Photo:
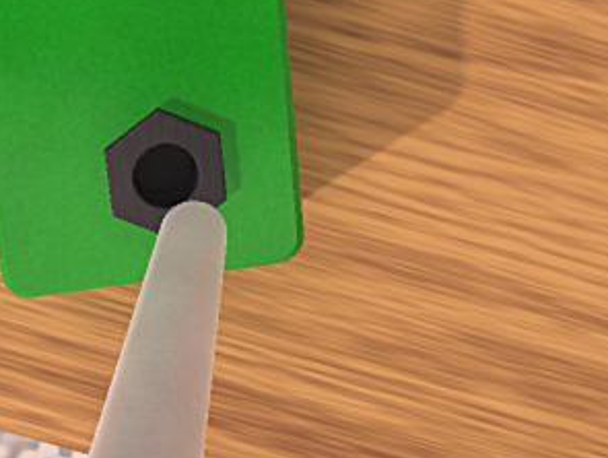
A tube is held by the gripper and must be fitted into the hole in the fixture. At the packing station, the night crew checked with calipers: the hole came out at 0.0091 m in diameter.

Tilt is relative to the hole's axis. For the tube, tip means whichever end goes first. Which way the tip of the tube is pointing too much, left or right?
It points too much to the right.
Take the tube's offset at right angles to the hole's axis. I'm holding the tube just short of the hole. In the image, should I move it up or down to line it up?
up
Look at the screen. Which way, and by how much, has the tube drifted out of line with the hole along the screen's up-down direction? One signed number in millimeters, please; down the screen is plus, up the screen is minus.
+3.5 mm
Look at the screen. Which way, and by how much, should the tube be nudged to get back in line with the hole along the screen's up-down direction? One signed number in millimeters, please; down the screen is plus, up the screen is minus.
-3.5 mm
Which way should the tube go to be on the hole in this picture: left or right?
left
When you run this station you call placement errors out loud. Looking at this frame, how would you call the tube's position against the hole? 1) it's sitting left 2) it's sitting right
2
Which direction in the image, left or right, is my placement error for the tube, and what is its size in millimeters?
Right, 2.5 mm
